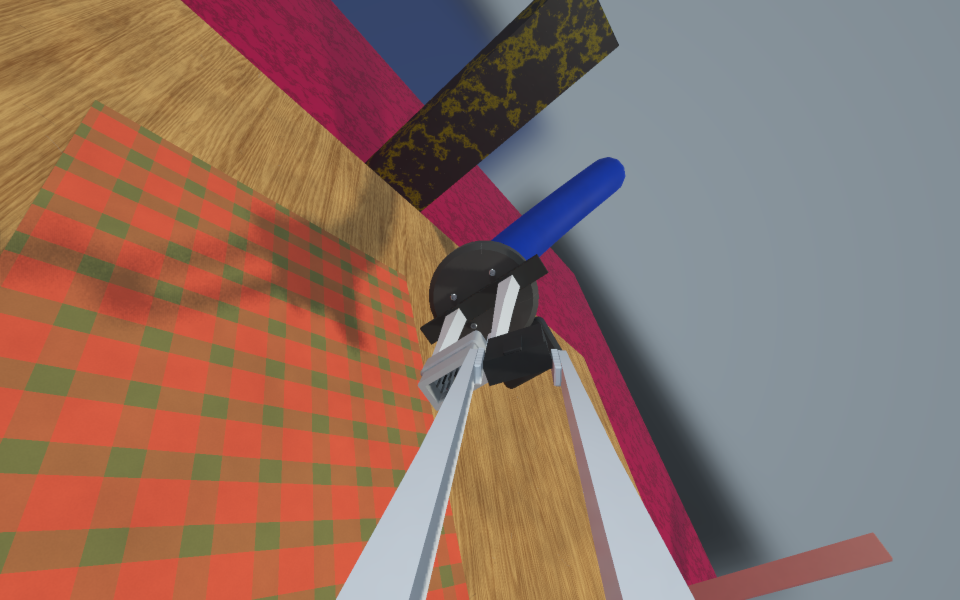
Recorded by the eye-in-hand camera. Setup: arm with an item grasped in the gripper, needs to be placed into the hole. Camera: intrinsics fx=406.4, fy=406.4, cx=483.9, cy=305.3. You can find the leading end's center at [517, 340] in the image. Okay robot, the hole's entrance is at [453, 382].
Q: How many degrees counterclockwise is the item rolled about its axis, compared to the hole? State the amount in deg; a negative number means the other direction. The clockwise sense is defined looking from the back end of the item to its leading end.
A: -14
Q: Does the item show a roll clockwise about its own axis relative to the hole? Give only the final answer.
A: Yes
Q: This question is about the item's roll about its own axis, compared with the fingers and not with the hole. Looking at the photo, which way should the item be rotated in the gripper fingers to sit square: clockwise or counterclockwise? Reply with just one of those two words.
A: clockwise
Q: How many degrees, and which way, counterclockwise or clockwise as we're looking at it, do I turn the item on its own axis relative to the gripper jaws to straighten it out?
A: 19 degrees clockwise
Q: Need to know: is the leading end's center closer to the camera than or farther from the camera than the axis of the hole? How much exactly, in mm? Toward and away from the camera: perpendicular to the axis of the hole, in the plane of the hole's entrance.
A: Closer, 23.1 mm
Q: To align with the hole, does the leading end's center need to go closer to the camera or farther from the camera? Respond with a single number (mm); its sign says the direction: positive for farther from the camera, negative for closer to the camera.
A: 23.1
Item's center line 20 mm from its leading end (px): [517, 361]
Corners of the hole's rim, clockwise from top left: [425, 386], [469, 360], [482, 378], [438, 403]
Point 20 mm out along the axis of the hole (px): [444, 407]
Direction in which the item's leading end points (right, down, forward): [0.08, -0.26, 0.96]
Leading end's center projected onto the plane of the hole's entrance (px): [517, 340]
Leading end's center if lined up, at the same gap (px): [453, 382]
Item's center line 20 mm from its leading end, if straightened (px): [517, 361]
